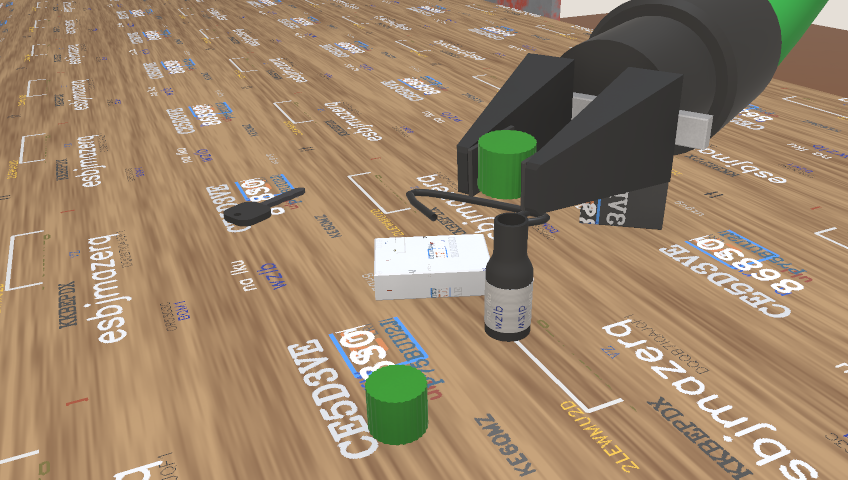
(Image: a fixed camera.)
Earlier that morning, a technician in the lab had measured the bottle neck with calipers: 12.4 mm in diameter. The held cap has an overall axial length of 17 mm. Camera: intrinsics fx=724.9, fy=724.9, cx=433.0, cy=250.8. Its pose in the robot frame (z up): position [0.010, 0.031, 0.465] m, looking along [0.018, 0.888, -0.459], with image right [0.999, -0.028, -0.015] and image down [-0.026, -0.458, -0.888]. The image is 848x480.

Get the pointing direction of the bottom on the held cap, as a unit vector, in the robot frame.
[0.01, 0.10, -1.00]
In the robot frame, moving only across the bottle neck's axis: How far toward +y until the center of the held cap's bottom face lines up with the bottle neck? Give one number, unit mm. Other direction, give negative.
4.2
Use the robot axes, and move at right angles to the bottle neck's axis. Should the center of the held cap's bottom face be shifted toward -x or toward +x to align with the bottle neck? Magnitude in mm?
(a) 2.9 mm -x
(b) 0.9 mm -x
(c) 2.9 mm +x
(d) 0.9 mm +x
c
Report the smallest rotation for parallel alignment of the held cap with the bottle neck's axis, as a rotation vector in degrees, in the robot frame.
[-5, 1, 0]
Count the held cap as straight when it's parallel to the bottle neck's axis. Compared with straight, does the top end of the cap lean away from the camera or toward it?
toward
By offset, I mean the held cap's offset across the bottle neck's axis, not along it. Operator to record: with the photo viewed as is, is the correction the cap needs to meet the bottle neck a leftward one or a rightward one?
Rightward
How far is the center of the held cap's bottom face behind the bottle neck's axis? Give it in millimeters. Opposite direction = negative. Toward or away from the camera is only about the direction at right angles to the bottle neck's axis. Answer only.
-4.6
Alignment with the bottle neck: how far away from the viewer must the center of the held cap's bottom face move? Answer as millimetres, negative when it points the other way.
4.6
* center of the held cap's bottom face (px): (505, 186)
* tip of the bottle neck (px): (511, 219)
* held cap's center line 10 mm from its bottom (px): (506, 159)
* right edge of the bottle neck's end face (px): (528, 219)
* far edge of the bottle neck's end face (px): (511, 212)
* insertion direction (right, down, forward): [0.02, 0.89, 0.46]
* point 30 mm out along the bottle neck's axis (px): (514, 139)
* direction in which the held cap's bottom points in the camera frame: [0.03, 0.84, 0.54]
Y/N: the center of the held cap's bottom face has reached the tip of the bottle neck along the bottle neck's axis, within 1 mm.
no
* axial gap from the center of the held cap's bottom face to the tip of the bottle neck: 14.7 mm
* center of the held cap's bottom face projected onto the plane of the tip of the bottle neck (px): (504, 224)
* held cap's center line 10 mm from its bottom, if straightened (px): (506, 158)
